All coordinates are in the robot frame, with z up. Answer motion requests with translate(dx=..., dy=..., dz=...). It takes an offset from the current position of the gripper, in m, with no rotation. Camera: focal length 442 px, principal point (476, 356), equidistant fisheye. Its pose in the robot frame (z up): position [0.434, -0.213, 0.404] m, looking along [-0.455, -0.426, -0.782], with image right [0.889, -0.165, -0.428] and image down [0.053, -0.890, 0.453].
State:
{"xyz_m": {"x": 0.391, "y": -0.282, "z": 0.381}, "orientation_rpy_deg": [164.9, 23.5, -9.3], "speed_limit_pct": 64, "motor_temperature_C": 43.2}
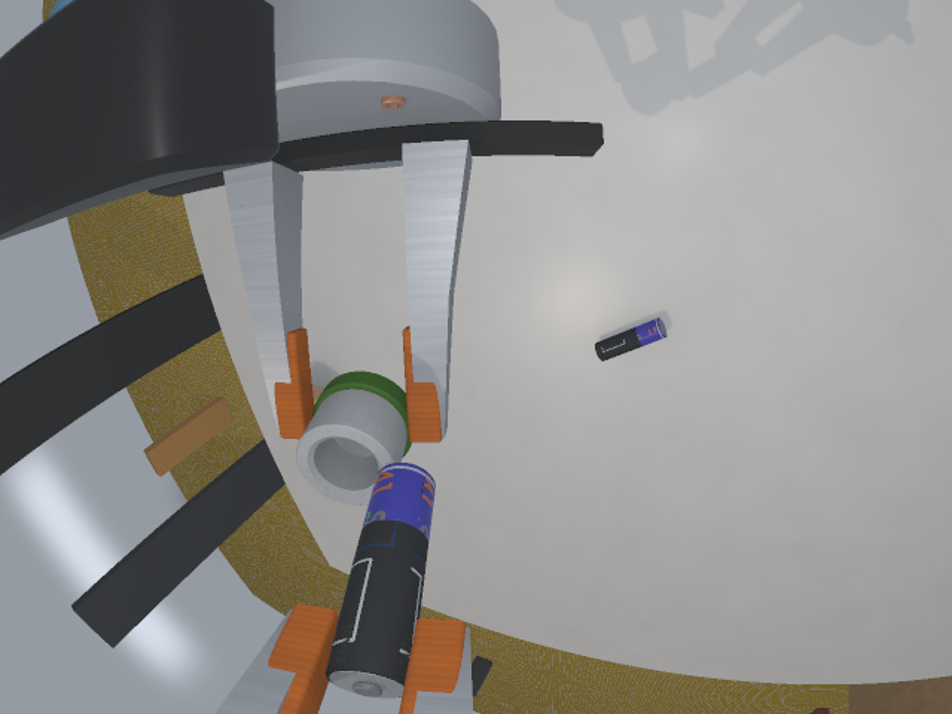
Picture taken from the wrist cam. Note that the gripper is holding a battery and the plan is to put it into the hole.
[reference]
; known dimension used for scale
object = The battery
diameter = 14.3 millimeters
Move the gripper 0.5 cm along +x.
translate(dx=0.005, dy=0.000, dz=0.000)

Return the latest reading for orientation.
[164.9, 23.5, -9.3]
